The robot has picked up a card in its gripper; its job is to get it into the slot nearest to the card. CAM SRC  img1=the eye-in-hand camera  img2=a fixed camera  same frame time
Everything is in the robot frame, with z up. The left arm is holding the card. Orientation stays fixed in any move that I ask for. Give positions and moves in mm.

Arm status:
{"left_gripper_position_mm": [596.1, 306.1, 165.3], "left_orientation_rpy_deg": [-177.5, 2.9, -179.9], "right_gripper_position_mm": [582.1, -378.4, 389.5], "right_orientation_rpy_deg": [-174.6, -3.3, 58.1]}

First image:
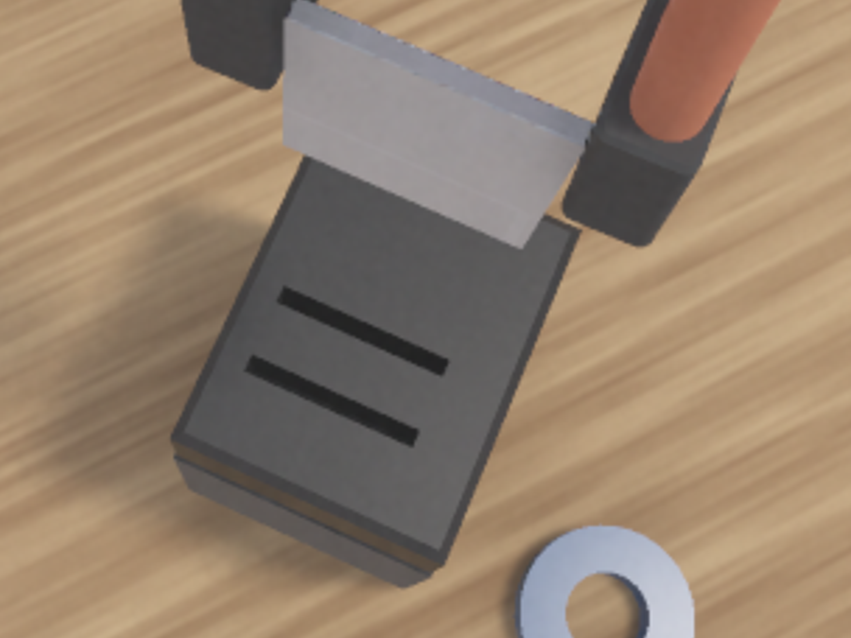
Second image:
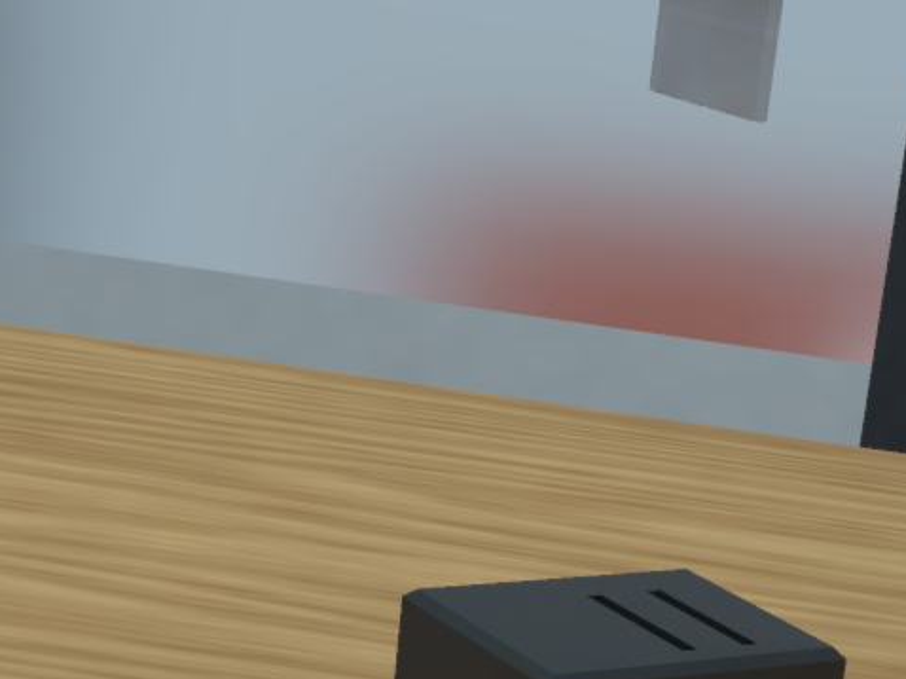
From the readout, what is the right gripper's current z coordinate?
389.5 mm
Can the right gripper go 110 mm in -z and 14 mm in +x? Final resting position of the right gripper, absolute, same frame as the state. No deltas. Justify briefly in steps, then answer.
Now at [582.1, -378.4, 389.5]
Move by [14.0, 0.0, -110.0]
x: 582.1 + 14.0 = 596.1
y: -378.4 + 0.0 = -378.4
z: 389.5 - 110.0 = 279.5
=> [596.1, -378.4, 279.5]
